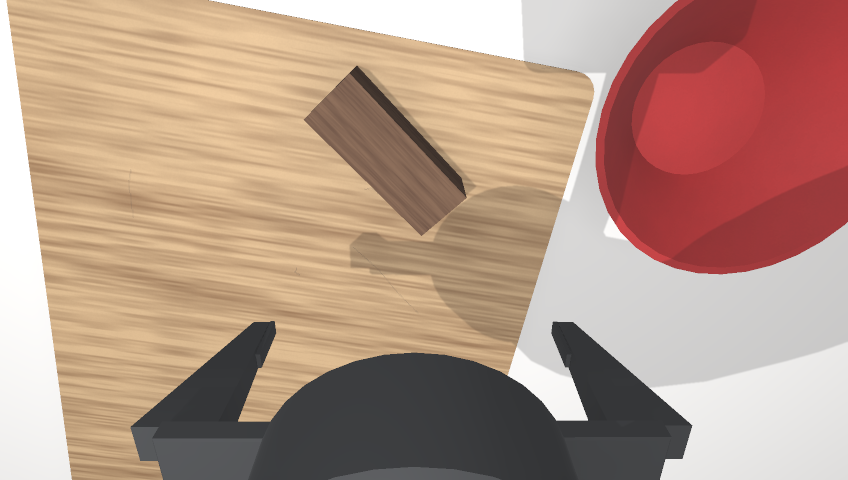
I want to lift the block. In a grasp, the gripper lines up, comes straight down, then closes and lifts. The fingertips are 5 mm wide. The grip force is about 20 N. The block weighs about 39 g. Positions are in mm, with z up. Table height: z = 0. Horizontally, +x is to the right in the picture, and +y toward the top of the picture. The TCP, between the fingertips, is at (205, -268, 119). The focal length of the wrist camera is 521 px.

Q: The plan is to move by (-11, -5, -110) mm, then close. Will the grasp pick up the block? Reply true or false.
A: false

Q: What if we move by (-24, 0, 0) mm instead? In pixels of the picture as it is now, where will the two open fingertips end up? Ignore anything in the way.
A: (197, 327) and (474, 327)

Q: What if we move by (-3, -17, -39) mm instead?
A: (295, 307) and (515, 307)
